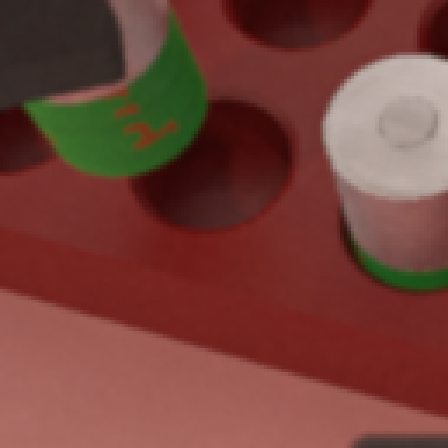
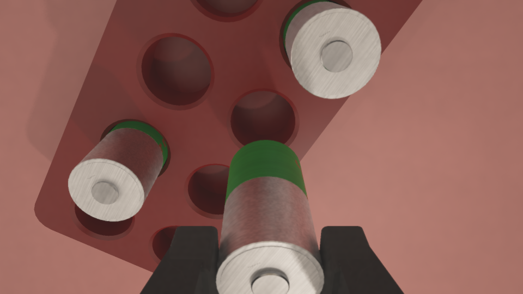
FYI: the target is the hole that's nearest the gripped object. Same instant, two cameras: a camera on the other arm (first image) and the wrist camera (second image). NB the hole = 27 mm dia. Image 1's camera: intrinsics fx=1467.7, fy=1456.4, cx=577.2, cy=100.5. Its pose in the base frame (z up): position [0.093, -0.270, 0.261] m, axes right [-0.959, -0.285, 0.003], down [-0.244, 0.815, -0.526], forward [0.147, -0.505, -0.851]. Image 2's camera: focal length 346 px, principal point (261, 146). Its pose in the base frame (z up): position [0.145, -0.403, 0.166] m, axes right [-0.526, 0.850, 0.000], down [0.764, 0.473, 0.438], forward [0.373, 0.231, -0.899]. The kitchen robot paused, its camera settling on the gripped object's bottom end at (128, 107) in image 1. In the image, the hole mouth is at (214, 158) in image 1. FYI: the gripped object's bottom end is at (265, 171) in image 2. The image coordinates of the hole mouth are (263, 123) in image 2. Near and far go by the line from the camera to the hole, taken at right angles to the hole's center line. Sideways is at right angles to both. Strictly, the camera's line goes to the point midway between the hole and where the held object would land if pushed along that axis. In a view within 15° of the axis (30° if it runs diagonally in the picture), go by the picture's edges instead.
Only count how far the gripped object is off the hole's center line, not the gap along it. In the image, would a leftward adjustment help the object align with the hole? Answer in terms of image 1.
No

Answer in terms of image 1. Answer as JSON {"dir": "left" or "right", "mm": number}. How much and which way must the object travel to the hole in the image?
{"dir": "right", "mm": 9.3}

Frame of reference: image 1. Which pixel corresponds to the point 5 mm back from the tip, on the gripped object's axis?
(119, 91)

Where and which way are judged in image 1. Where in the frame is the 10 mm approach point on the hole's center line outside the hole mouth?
(202, 129)

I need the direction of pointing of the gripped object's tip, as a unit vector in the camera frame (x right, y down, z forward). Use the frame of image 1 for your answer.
[0.03, 0.51, 0.86]

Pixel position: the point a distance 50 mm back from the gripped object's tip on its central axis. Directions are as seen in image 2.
(270, 283)

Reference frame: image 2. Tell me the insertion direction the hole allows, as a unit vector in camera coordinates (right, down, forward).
[0.00, -0.44, 0.90]

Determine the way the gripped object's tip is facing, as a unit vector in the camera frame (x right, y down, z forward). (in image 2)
[-0.01, -0.47, 0.88]

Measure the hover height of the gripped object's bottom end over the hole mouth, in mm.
22.5 mm

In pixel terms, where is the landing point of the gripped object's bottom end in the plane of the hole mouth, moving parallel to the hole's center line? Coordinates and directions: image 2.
(264, 144)

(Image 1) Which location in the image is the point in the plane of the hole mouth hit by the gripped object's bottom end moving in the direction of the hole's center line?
(161, 174)
